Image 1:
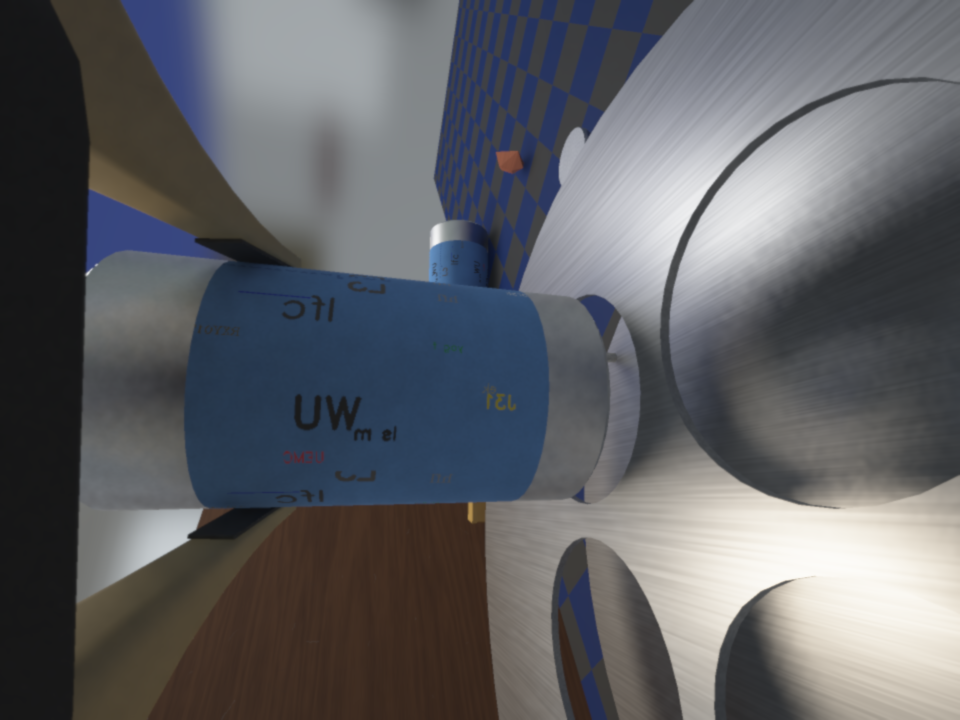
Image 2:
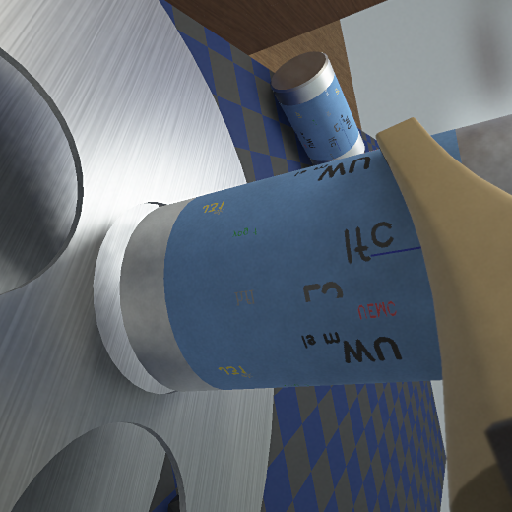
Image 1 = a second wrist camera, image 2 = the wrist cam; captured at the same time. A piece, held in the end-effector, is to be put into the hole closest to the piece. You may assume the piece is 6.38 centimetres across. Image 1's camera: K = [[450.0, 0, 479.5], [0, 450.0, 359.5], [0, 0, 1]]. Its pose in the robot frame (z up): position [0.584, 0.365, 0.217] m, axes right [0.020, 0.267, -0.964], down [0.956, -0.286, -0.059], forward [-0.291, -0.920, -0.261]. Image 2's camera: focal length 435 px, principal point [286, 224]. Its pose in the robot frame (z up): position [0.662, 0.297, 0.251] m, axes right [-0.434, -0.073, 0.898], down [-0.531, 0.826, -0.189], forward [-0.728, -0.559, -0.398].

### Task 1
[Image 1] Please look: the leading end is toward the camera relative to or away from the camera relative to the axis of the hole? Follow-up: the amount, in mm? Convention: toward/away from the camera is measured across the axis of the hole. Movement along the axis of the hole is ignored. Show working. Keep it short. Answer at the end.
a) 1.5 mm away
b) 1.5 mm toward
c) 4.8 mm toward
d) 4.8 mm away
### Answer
Image 1: leading end at [560, 396], hole at [578, 397]
Image 2: leading end at [185, 294], hole at [170, 293]
Let g be the gap along the axis, d the offset away from image 1's camera, and s the offset downward in image 1
s ≈ 0.0 mm
In image 1 it looks 5.8 mm out along the axis: 0.89 g + 0.46 d = 5.8
In image 2 it looks 1.1 mm across the axis (down is positive): -0.72 d - 0.69 s = 1.1
Solving: g = 7.3 mm, d = -1.5 mm
Answer: b
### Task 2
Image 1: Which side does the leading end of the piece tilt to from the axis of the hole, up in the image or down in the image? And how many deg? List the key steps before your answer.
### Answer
Leading end at [560, 396]
50 mm back along its center line: [403, 389]
If it were straight, that would be at [403, 389]
The difference has a component of 0.0 px up in the image
At about 3.42 px/mm, that's 0.0 / 3.42 = 0.0 mm
Its tail end leans asin(0.0 / 50) = 0° that way
Answer: 0°
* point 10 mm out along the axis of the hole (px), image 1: [550, 395]
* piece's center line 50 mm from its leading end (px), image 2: [317, 273]
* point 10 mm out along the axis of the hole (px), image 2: [192, 289]
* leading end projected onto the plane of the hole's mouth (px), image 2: [168, 297]
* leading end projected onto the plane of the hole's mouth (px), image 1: [580, 397]
